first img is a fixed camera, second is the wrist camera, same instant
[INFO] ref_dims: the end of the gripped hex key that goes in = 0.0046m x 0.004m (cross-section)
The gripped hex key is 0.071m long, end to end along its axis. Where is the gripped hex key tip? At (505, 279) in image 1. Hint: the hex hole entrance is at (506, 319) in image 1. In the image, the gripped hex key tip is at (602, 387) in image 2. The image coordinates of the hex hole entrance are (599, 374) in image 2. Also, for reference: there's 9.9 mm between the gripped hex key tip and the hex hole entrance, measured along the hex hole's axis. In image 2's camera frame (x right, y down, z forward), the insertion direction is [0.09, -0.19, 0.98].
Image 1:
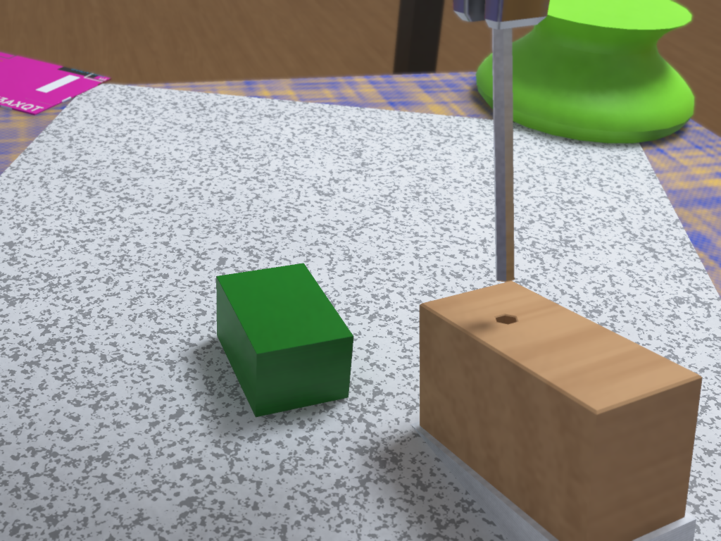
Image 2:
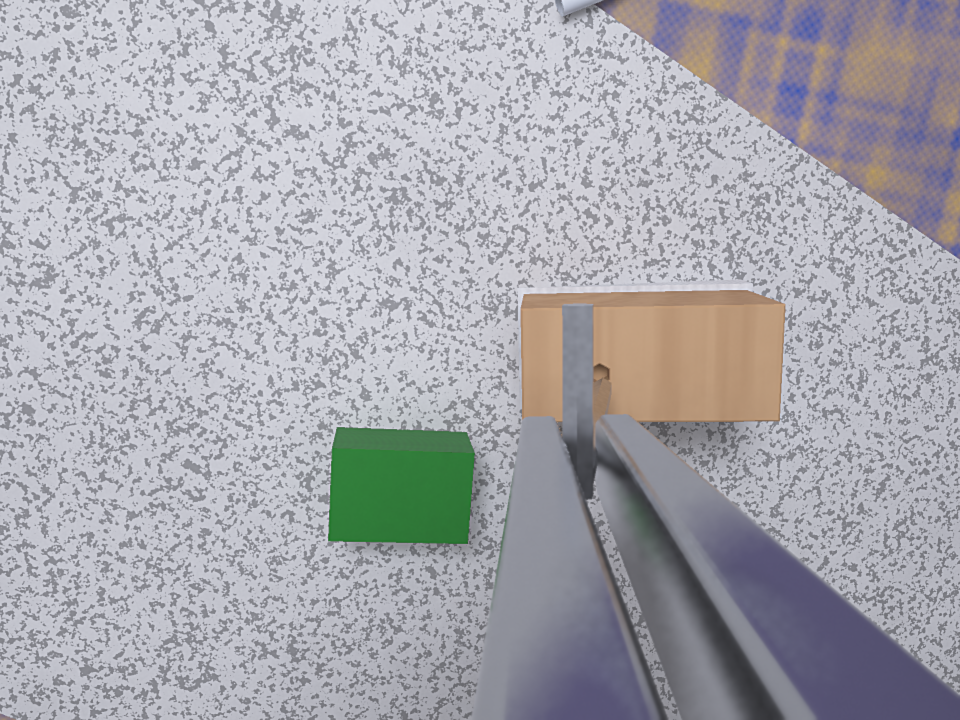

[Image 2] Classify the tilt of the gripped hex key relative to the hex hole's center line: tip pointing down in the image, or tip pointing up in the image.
down
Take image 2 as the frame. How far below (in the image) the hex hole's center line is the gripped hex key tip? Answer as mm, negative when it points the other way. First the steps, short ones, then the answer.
Tip at (602, 387), hex hole at (599, 374)
Gap along the axis ≈ 9.9 mm
Pushed straight in, it lands at (599, 378)
Its miss has a component of 3.1 px down in the image
Scale that way ≈ 4.09 px/mm
Offset = 3.1 / 4.09 = 0.8 mm
Answer: +0.8
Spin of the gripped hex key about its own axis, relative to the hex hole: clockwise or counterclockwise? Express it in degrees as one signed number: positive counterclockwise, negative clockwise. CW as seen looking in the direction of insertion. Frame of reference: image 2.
0
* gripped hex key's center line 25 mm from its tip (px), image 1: (503, 169)
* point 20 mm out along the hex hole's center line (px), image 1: (509, 237)
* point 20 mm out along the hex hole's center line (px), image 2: (606, 394)
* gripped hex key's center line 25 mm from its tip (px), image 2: (596, 411)
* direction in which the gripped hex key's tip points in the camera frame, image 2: [0.22, -0.14, 0.97]
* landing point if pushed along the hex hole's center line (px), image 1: (503, 319)
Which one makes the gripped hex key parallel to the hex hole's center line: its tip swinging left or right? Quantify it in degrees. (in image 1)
3° left
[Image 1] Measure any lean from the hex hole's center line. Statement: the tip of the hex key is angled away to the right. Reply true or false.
true
